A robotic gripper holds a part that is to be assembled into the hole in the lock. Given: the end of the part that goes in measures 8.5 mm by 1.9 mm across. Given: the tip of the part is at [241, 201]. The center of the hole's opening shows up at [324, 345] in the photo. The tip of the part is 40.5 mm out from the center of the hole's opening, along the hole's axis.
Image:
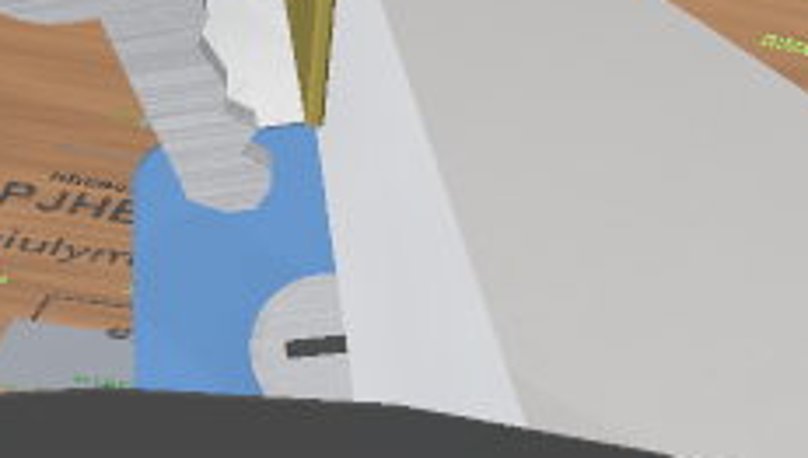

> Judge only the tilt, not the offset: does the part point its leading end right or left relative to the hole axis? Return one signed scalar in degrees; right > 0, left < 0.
1
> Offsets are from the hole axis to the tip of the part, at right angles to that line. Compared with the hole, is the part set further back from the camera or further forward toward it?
Further forward
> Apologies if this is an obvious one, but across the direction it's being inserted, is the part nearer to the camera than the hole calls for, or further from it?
nearer
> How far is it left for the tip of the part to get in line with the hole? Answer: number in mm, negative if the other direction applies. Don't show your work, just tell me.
-2.3
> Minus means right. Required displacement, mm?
-2.3 mm
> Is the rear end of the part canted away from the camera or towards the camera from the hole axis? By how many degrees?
away, 2 degrees
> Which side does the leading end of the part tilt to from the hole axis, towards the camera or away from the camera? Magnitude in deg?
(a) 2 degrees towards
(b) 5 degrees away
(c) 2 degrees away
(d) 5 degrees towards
a
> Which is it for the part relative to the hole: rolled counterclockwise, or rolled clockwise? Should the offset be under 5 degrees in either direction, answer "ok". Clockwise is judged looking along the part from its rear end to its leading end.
ok
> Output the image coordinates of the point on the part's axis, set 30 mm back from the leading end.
[159, 16]
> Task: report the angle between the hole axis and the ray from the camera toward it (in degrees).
24 degrees
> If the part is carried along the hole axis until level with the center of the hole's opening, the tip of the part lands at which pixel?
[312, 369]
